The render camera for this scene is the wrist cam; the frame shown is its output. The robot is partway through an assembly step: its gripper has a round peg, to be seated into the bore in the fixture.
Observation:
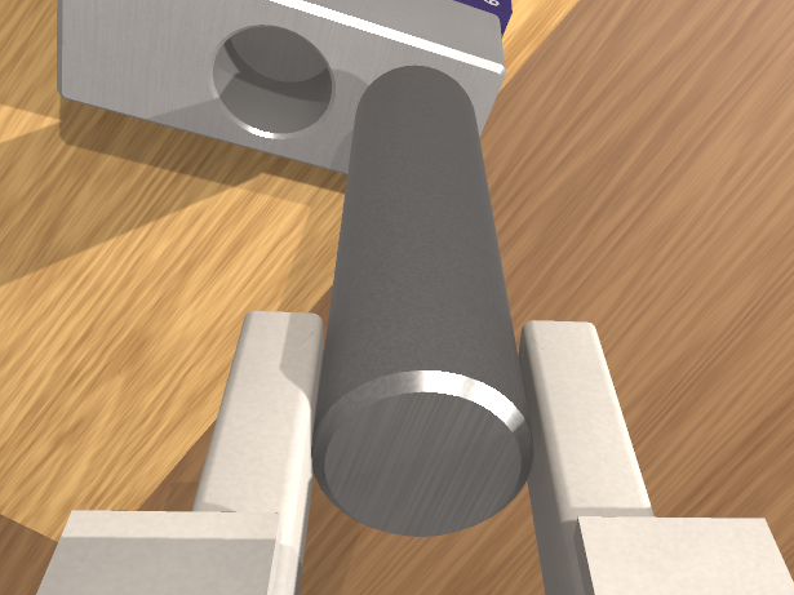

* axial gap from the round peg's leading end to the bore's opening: 18.6 mm
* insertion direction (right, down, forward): [-0.04, -0.76, 0.65]
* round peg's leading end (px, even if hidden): [415, 124]
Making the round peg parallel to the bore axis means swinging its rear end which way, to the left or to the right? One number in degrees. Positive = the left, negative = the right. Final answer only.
-1
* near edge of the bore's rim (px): [274, 29]
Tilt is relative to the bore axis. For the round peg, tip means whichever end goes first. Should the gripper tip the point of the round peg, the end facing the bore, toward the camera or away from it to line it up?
Toward the camera
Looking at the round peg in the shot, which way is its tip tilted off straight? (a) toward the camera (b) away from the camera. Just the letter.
b
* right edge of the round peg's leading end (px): [467, 133]
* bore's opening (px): [272, 85]
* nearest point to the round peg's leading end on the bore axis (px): [264, 123]
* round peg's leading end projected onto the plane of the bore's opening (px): [416, 86]
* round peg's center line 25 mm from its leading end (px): [416, 162]
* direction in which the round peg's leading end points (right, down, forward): [-0.06, -0.60, 0.79]
